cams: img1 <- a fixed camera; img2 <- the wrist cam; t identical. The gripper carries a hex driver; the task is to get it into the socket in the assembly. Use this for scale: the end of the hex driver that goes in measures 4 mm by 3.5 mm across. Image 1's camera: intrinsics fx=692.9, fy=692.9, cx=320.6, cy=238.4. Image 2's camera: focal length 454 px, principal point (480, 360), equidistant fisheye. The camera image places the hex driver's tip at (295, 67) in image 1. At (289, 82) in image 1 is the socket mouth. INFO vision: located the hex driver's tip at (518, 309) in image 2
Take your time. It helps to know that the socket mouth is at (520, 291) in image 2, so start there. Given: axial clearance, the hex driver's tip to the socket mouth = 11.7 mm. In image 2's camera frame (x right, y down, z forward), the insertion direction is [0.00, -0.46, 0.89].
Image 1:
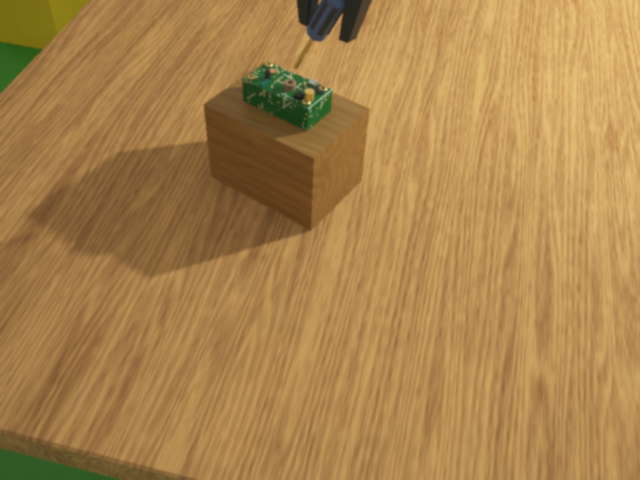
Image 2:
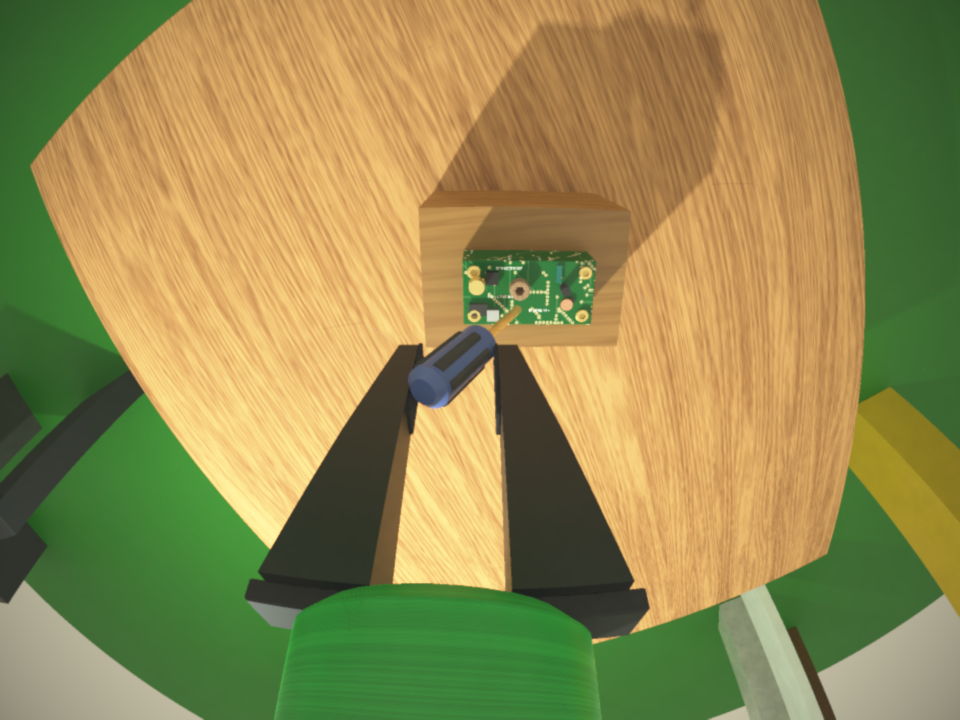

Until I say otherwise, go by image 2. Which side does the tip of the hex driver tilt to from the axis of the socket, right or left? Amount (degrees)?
26 degrees right
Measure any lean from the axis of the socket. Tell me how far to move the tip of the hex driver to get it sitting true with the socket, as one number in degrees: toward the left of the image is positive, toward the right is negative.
26°
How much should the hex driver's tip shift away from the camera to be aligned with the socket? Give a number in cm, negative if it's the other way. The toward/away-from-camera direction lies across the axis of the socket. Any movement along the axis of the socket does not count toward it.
-0.42
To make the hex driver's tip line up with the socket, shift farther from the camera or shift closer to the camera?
closer
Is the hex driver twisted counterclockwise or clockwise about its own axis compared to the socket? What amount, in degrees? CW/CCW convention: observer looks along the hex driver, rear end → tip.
Unclear from this view: probably between 13 degrees clockwise and 17 degrees counterclockwise. I'd look again from closer, or from another side.
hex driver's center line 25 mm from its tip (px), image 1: (307, 46)
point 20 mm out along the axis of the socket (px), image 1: (290, 60)
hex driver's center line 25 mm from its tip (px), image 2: (495, 328)
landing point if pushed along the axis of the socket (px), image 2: (516, 300)
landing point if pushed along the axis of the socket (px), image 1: (295, 80)
